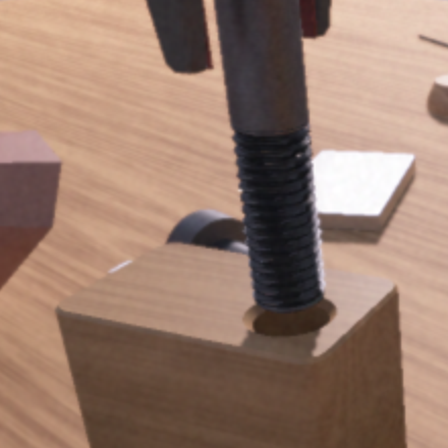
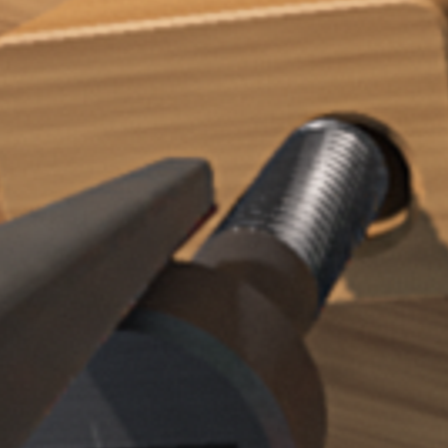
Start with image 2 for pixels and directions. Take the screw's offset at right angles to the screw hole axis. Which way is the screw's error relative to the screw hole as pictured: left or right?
Left

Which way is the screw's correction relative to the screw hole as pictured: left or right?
Right

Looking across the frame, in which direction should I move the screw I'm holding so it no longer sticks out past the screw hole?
To the right.

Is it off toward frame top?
Yes

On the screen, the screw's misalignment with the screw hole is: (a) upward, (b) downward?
(a) upward

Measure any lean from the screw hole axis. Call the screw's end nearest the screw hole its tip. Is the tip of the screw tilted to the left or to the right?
The tip is tilted to the left.

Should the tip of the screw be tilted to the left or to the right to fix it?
The tip should be tilted to the right.

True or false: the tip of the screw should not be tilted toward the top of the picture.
True

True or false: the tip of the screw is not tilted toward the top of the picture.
False
